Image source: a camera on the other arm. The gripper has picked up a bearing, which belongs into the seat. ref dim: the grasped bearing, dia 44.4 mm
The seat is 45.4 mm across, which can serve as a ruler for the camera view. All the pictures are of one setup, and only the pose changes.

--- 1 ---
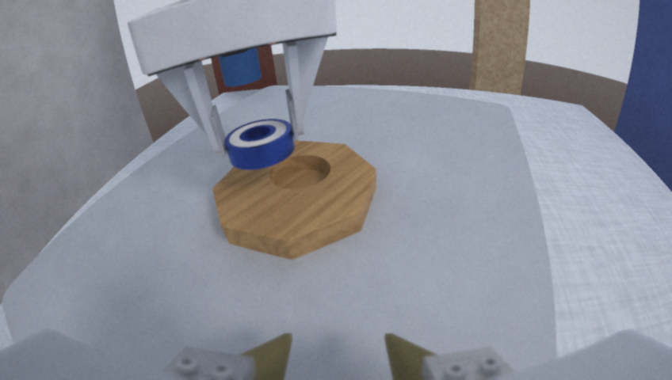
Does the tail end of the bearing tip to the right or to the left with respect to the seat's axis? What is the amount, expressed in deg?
0 deg
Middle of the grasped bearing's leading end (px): (261, 151)
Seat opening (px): (299, 170)

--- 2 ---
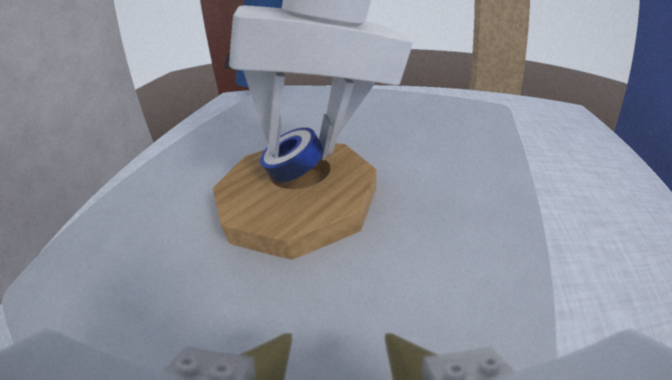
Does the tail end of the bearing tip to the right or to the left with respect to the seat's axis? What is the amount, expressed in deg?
Left, 19 deg
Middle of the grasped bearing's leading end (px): (295, 160)
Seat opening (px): (299, 170)
